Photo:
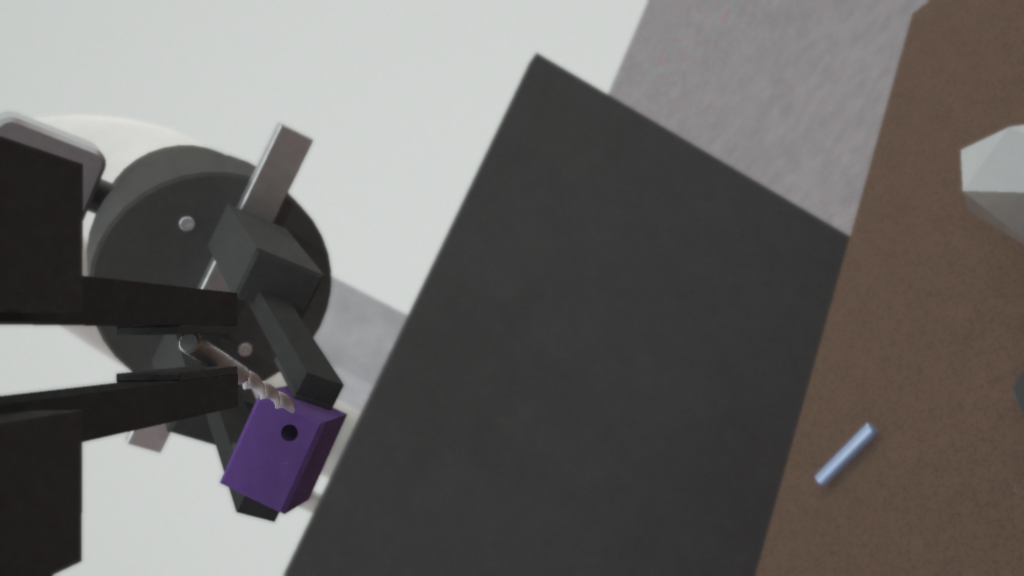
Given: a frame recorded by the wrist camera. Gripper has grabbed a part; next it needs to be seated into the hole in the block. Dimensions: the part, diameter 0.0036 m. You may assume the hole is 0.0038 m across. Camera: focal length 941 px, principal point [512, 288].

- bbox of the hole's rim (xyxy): [281, 424, 297, 441]
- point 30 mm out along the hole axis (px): [238, 450]
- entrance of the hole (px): [289, 432]
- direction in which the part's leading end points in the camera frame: [0.10, 0.33, 0.94]
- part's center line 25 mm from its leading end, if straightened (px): [246, 417]
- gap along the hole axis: 7.1 mm
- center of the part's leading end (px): [289, 406]
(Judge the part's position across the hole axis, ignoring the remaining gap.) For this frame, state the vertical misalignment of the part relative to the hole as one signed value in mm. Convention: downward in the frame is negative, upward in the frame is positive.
+5.4 mm
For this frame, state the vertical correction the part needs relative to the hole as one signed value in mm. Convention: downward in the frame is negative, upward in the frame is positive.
-5.4 mm
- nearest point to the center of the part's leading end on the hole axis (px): [278, 436]
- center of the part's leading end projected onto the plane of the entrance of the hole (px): [299, 404]
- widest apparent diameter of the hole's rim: 17 px
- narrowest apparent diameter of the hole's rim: 17 px
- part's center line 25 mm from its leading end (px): [245, 378]
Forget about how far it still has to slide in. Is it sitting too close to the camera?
Yes
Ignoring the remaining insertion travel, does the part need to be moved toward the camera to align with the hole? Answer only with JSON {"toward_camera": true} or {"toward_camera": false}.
{"toward_camera": false}
